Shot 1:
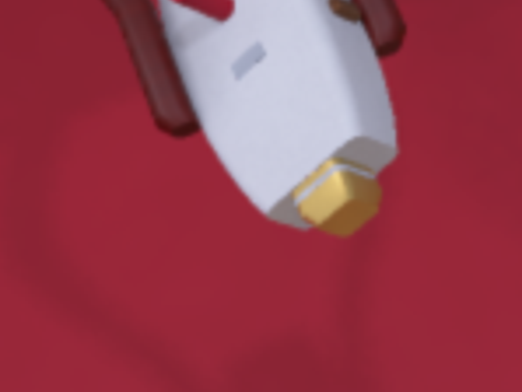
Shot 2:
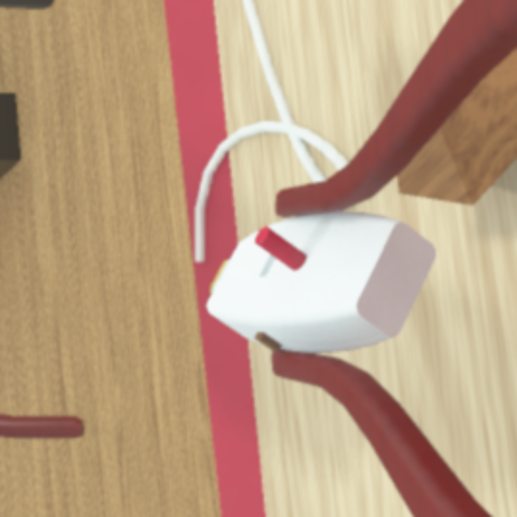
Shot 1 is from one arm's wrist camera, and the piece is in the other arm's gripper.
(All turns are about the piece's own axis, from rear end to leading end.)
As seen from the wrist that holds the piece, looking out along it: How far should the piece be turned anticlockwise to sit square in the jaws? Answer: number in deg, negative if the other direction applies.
30.5
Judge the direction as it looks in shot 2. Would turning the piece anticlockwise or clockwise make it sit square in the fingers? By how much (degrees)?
anticlockwise, 30.5°
